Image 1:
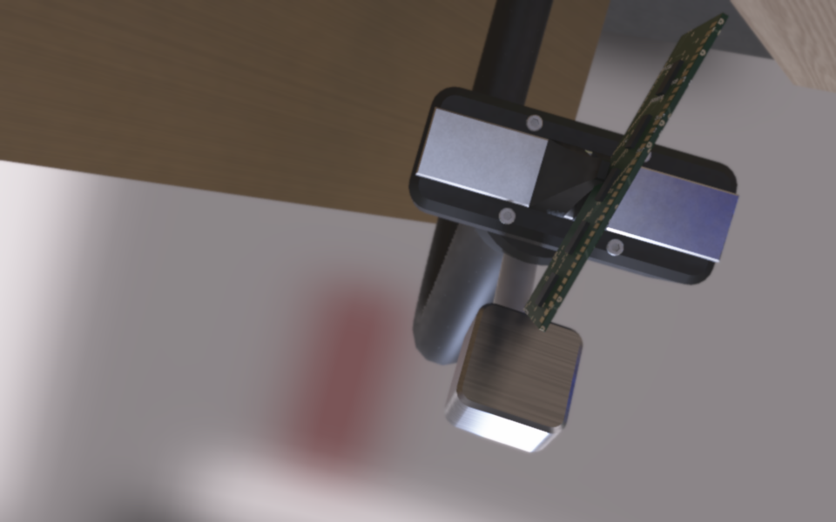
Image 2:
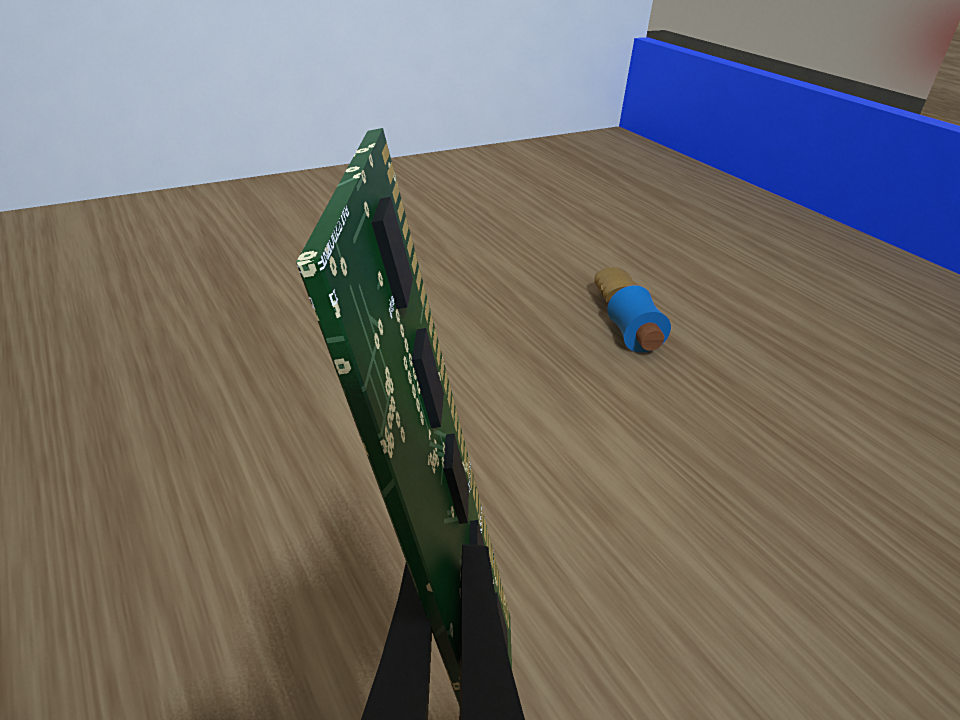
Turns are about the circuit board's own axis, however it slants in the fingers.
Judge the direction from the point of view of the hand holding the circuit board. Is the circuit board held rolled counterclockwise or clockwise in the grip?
Counterclockwise
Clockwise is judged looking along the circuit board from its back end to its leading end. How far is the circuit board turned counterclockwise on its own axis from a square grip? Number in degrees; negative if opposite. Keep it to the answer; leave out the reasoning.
13
